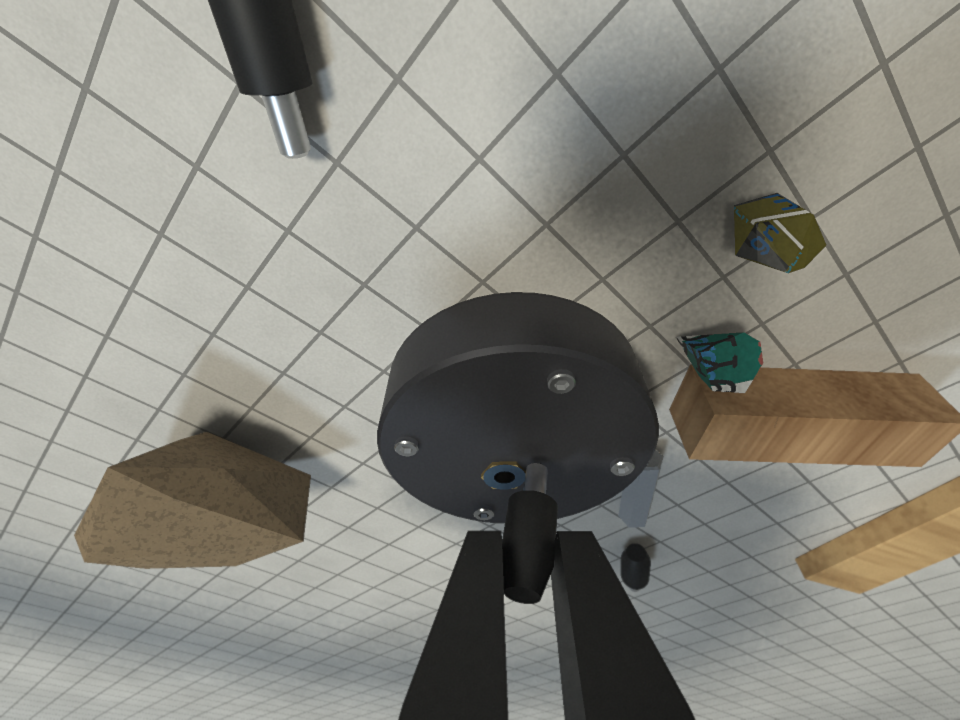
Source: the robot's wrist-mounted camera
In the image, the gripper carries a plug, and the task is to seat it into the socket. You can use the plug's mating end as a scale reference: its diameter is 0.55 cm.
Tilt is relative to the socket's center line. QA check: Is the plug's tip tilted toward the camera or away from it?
The tip is tilted 2° away from the camera.
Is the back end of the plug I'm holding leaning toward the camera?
Yes.
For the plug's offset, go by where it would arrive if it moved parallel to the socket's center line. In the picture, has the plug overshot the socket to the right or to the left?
It has overshot to the right.
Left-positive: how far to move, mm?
8.8 mm
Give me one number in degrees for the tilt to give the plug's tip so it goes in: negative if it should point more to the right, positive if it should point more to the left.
+10°
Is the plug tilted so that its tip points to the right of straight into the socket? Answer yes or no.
yes
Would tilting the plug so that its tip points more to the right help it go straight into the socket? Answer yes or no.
no
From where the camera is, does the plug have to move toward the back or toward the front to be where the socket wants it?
back
